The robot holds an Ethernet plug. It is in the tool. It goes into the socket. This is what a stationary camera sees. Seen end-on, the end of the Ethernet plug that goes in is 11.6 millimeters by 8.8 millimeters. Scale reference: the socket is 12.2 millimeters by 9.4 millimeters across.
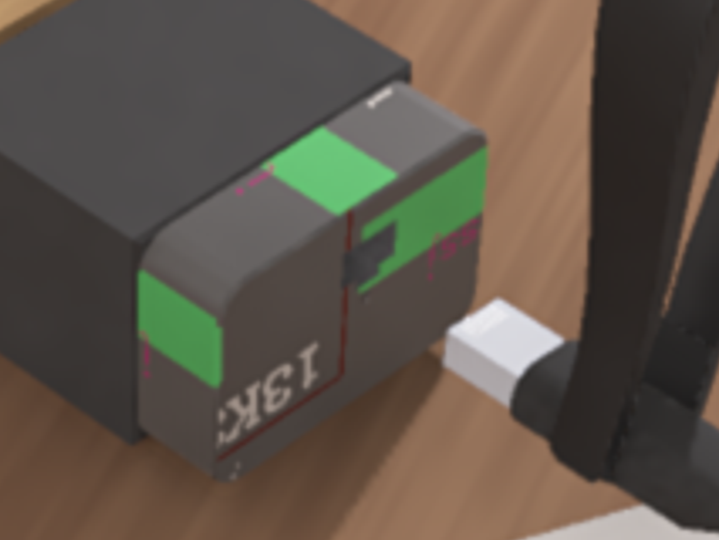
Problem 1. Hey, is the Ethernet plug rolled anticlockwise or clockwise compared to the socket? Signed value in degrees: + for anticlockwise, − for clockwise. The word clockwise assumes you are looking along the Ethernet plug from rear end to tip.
-3
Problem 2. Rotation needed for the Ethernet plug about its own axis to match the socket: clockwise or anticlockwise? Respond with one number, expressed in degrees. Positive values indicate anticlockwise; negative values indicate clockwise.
3
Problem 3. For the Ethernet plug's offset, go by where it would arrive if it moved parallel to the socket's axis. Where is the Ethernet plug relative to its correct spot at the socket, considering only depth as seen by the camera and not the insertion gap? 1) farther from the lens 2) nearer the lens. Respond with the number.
1
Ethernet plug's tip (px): (470, 331)
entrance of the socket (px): (369, 254)
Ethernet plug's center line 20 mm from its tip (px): (569, 394)
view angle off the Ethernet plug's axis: 62°
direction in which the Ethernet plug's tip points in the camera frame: [-0.68, -0.52, 0.51]
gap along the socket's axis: 21 mm
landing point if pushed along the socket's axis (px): (368, 265)
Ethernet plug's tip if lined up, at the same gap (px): (471, 319)
